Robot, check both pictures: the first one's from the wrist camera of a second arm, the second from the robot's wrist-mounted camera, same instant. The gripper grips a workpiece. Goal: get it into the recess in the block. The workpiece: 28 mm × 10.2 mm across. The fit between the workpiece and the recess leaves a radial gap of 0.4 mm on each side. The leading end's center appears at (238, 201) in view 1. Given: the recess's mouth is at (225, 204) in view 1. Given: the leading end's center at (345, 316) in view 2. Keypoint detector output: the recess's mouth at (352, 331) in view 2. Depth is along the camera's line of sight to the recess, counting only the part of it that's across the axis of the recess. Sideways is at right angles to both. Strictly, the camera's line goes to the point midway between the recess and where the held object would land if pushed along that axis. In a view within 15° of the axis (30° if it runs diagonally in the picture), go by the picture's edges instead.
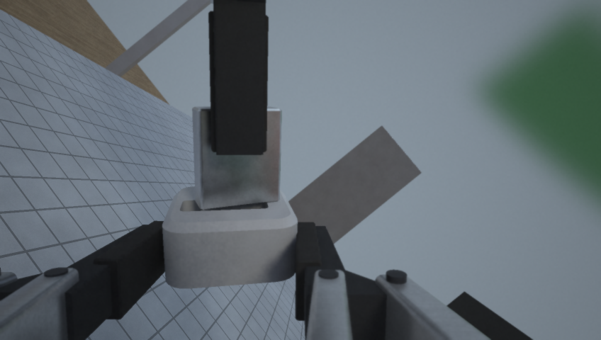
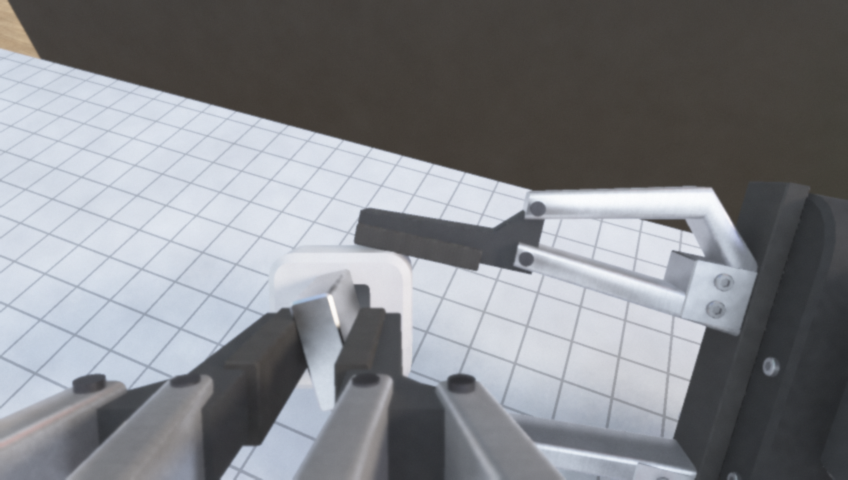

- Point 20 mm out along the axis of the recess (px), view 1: (224, 146)
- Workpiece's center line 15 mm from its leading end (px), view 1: (238, 159)
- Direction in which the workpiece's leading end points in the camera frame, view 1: [-0.04, 0.97, 0.24]
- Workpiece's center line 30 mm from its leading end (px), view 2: (326, 350)
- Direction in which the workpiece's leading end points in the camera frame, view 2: [0.00, -0.13, 0.99]
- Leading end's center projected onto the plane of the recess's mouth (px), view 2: (345, 316)
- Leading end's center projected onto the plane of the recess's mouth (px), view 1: (238, 202)
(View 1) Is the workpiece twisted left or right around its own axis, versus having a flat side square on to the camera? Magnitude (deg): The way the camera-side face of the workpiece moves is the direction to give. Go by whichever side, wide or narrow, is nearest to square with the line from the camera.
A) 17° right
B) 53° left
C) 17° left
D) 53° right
A
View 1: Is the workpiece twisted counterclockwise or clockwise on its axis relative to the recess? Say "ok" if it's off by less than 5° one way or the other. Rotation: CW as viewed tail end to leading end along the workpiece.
Counterclockwise
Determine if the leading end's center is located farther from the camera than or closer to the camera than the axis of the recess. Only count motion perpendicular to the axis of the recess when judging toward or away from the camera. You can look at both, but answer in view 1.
Farther
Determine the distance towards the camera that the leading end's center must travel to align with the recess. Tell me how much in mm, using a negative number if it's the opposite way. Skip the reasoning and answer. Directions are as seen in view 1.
2.1
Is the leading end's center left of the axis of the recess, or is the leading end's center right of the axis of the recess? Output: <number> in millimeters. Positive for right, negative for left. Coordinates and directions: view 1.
4.5
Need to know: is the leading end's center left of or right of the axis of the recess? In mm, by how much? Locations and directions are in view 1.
Right, 4.5 mm
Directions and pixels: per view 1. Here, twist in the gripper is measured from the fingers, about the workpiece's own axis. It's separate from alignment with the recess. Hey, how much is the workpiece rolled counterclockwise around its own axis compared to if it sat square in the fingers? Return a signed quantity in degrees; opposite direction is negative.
14
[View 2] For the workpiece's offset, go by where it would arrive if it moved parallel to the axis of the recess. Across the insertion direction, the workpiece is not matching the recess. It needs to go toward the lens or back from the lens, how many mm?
Back from the lens, 3.2 mm.
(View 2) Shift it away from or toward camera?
Away
